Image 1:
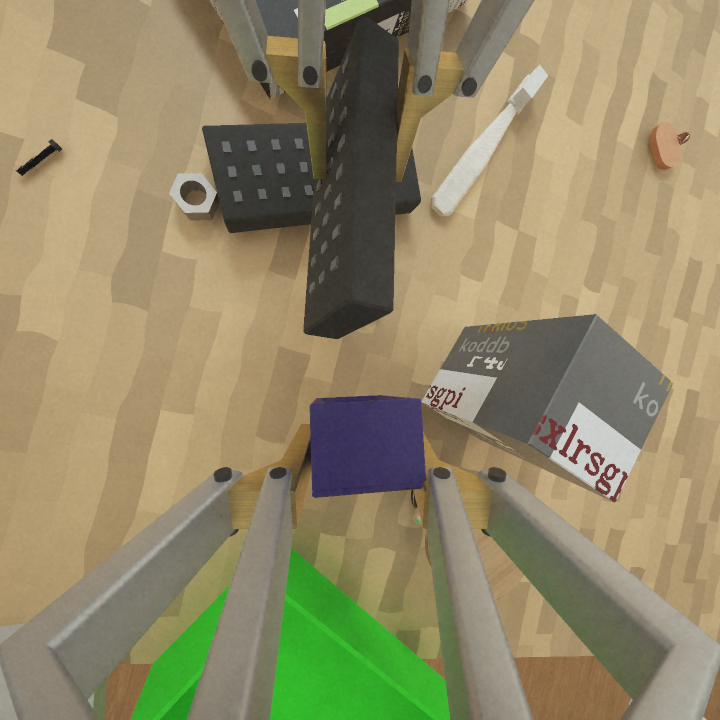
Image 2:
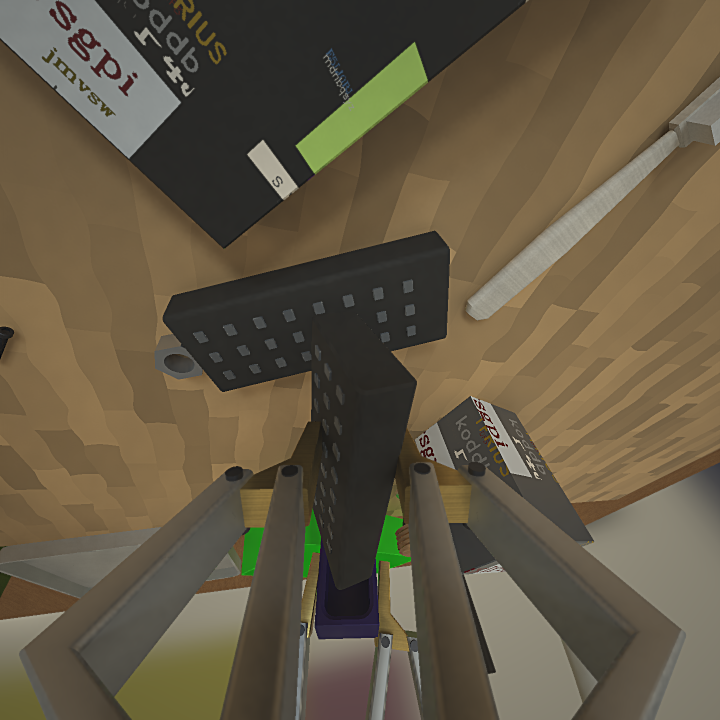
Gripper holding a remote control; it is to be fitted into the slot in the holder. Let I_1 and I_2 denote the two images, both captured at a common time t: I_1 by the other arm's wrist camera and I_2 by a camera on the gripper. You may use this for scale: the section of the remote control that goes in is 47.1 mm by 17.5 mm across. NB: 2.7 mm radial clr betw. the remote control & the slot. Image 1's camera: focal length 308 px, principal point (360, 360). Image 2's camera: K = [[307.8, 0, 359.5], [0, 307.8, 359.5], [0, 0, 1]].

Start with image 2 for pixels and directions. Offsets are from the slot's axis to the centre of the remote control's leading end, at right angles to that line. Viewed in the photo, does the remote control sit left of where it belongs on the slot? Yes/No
Yes

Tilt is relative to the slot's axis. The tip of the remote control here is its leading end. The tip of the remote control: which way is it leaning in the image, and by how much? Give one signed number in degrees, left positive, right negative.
5.7°

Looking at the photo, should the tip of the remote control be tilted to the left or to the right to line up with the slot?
To the right.

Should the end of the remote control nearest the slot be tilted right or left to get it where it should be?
right

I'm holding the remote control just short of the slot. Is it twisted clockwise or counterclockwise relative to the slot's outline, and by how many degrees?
Counterclockwise, 20.8 degrees.

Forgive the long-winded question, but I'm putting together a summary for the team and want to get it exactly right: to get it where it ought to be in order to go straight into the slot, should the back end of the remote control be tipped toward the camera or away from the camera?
Toward

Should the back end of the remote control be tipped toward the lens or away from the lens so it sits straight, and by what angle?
Toward the lens, 3.7°

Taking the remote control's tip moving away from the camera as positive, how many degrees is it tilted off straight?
-3.7°

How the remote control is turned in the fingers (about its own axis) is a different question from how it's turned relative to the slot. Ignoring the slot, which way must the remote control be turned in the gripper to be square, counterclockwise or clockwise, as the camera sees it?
It must be turned clockwise in the gripper.

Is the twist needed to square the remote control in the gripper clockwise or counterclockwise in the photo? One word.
clockwise
